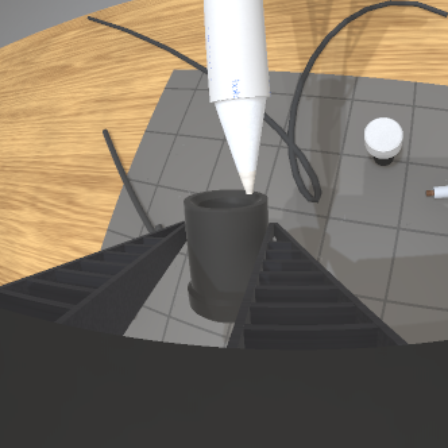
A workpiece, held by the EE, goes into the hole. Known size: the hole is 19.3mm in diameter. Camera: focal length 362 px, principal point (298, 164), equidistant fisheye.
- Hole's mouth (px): (225, 198)
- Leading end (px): (249, 193)
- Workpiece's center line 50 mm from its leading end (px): (235, 34)
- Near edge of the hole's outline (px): (225, 206)
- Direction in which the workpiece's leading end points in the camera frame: [0.09, 0.99, 0.12]
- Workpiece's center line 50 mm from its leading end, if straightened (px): (248, 32)
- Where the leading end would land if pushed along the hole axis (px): (249, 200)
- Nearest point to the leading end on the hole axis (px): (225, 192)

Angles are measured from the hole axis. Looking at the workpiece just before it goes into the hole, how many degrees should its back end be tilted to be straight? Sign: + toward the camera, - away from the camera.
+3°

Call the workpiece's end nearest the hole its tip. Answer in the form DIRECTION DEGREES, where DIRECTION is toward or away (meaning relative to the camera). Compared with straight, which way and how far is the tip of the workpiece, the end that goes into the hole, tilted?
toward 3

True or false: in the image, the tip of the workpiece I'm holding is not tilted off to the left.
True

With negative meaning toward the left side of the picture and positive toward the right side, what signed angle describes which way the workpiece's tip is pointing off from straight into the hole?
+5°
